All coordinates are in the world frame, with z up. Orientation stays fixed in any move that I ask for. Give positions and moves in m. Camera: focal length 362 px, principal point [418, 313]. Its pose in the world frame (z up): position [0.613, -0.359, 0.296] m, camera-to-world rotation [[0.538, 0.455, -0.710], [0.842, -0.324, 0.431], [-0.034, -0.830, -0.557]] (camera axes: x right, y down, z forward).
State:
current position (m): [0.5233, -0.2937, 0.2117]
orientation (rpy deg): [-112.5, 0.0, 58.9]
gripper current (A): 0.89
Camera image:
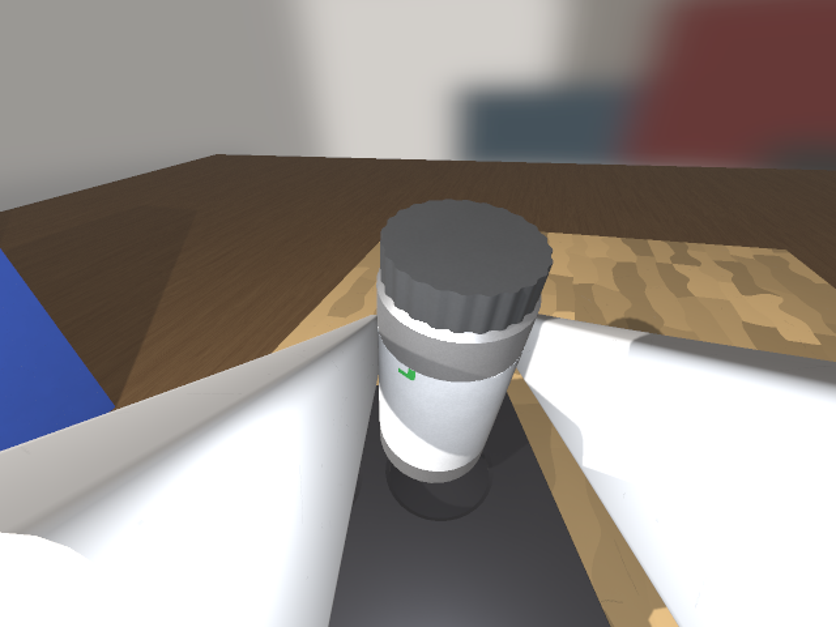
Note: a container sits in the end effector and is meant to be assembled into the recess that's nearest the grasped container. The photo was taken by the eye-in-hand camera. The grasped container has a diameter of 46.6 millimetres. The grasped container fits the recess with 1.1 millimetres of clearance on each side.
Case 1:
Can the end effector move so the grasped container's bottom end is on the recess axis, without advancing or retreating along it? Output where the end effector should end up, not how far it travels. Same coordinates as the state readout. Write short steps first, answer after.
Now at [0.5233, -0.2937, 0.2117]
Move by [0.0011, 0.0030, 0.0000]
x: 0.5233 + 0.0011 = 0.5244
y: -0.2937 + 0.0030 = -0.2907
z: 0.2117 + 0.0000 = 0.2117
Final answer: [0.5244, -0.2907, 0.2117]
